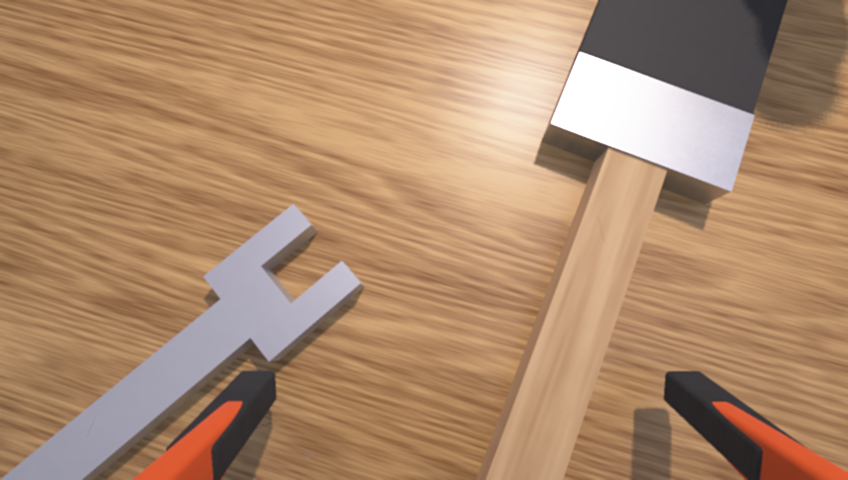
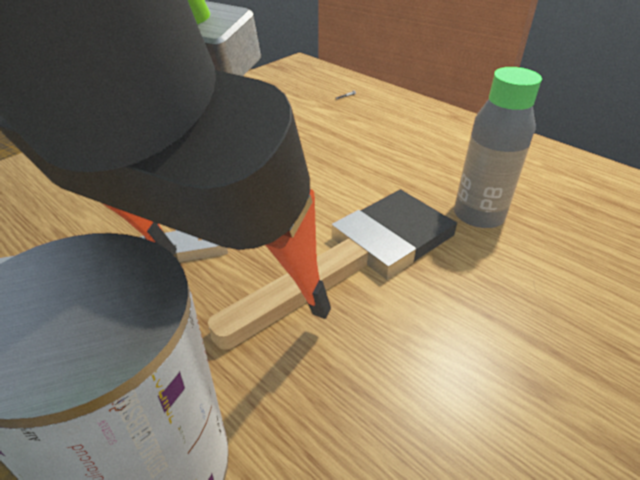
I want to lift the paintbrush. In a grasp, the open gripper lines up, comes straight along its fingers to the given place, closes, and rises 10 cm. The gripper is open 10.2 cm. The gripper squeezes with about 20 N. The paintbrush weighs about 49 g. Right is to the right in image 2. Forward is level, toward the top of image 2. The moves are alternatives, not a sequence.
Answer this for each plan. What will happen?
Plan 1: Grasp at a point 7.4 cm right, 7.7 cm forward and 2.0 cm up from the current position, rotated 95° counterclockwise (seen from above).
The fingers miss it, and close on air.
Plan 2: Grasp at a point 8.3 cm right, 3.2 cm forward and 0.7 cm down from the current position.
It's held firmly, and lifts cleanly.
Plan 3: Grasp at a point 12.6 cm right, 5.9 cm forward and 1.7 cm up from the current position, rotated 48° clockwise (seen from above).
The fingers miss it, and close on air.
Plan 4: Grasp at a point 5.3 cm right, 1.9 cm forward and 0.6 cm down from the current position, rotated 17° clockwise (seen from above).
It's held firmly, and lifts cleanly.
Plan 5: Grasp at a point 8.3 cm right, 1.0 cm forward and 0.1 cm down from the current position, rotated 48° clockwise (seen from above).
A finger hits the paintbrush on the way in.
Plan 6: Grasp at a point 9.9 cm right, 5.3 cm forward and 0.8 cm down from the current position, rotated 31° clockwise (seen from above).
It's held firmly, and lifts cleanly.
